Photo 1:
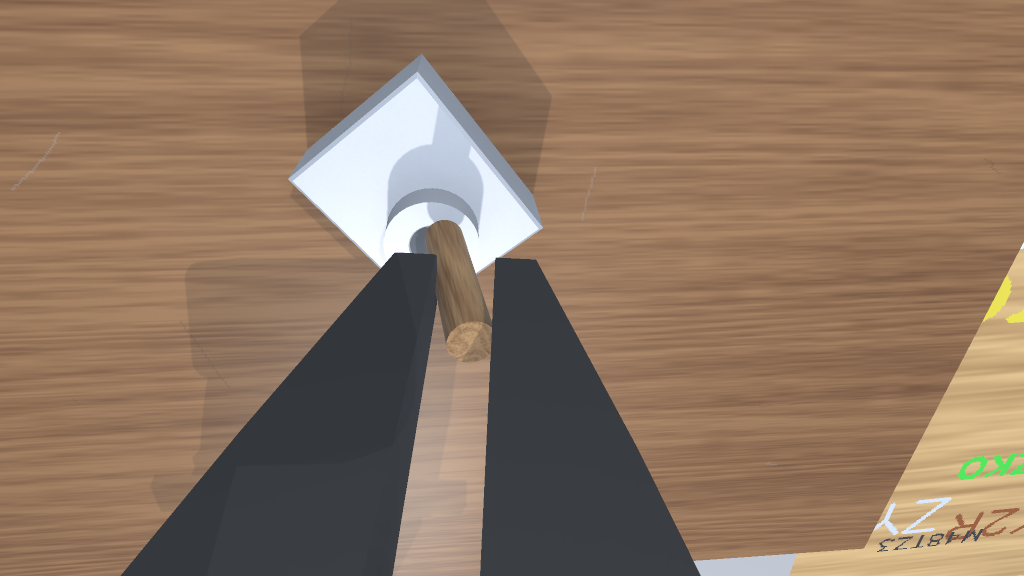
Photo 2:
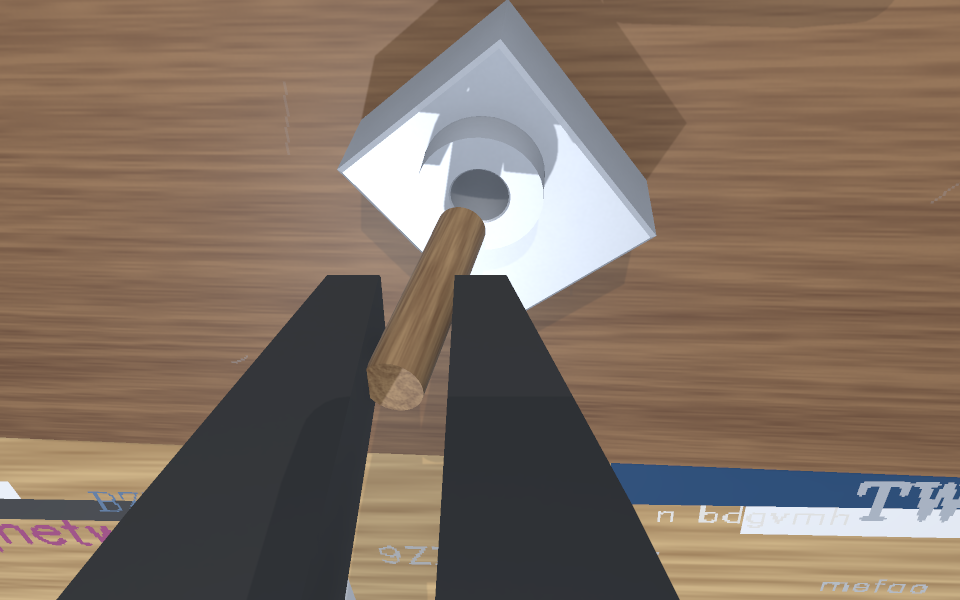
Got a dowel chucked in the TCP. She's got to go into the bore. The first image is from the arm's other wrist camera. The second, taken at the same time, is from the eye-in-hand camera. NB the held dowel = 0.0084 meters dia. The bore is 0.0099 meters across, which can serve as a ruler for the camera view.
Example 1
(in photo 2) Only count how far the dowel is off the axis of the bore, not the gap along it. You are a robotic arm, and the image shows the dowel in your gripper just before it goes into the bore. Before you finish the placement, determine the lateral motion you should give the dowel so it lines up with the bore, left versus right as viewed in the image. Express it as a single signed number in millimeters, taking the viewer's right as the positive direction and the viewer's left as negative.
+2.0 mm

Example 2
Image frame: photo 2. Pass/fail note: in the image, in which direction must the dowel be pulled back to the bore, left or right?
Right

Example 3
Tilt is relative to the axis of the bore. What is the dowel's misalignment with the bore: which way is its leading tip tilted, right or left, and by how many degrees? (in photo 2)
Right, 7 degrees

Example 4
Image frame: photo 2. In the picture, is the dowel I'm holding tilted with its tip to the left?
No

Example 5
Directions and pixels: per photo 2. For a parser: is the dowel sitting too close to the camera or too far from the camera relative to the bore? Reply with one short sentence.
It is too far from the camera.

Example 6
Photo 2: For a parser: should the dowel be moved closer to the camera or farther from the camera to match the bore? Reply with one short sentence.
It should be moved closer to the camera.
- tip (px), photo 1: [443, 237]
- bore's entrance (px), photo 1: [431, 246]
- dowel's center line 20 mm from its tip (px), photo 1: [456, 283]
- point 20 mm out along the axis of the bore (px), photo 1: [429, 292]
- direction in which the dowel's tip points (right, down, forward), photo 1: [-0.22, -0.51, 0.83]
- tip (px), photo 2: [461, 228]
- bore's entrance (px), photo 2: [479, 196]
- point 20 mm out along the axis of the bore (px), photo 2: [467, 265]
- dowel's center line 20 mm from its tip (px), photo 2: [430, 299]
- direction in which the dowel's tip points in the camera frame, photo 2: [0.21, -0.61, 0.76]
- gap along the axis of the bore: 3.6 mm
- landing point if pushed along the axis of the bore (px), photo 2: [463, 217]
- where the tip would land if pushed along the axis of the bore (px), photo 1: [444, 230]

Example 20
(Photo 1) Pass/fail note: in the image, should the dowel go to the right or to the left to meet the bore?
To the left

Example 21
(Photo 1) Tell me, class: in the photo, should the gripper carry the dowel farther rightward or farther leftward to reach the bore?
It should carry it farther leftward.
